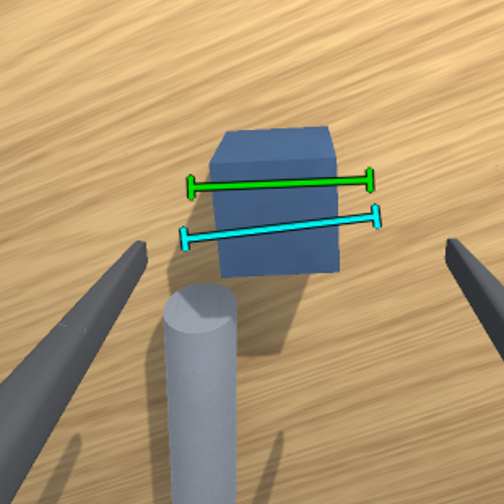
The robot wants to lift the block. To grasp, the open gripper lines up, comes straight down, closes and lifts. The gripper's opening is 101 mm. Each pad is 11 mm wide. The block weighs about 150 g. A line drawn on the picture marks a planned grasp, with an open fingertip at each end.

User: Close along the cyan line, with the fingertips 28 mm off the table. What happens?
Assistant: It's held firmly, and lifts cleanly.
